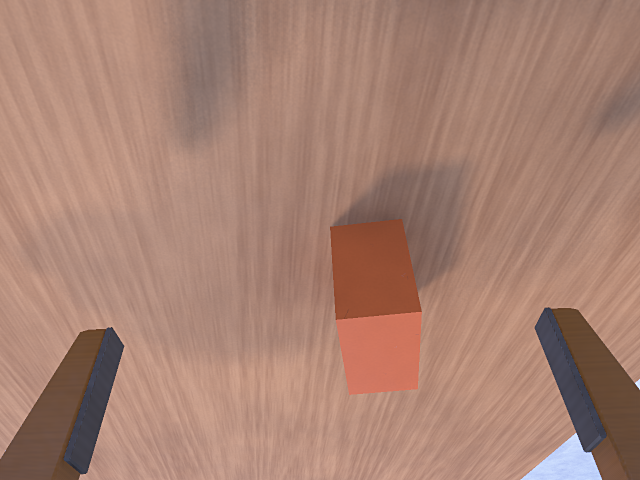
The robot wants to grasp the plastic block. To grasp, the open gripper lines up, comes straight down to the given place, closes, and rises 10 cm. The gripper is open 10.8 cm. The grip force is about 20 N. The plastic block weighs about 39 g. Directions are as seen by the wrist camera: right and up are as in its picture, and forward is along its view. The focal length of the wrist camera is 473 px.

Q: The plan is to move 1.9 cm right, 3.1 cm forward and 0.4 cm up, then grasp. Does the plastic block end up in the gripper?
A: Yes

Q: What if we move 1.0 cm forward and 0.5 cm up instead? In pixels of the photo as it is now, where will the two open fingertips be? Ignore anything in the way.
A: [134, 310] and [522, 293]

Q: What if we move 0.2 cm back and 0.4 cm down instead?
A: [115, 355] and [543, 336]

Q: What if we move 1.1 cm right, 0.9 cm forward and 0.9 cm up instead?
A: [173, 298] and [563, 280]
